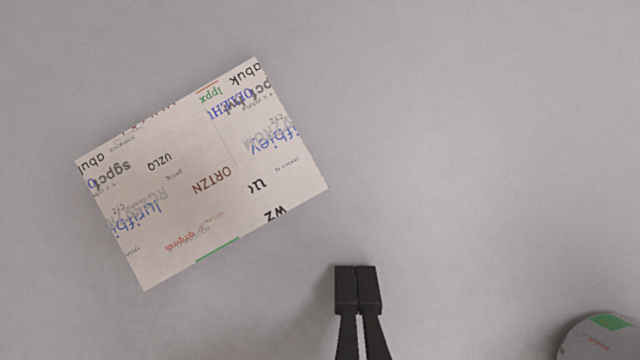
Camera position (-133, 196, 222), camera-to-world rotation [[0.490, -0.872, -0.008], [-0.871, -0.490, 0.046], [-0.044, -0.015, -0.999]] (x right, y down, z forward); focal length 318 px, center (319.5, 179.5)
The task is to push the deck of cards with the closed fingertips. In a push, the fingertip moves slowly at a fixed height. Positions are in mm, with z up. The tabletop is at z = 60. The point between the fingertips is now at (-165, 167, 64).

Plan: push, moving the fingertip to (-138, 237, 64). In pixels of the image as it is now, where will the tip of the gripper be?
(258, 154)

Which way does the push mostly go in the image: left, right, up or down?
up

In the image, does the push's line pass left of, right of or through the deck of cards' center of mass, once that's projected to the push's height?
Right of it

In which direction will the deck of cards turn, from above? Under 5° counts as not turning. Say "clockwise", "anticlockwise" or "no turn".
anticlockwise
